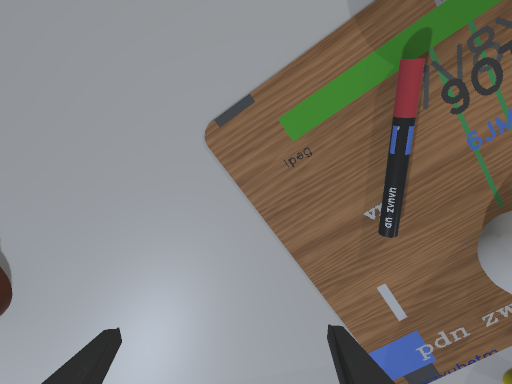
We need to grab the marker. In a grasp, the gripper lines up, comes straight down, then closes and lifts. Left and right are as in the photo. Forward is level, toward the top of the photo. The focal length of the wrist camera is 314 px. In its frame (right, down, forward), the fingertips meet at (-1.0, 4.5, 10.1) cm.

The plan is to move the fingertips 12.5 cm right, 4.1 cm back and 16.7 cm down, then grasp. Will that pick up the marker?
Yes.

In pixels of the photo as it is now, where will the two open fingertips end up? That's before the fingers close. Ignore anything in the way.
(348, 218) and (424, 217)

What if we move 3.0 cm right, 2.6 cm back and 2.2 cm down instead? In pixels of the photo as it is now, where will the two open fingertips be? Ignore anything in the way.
(224, 341) and (383, 339)
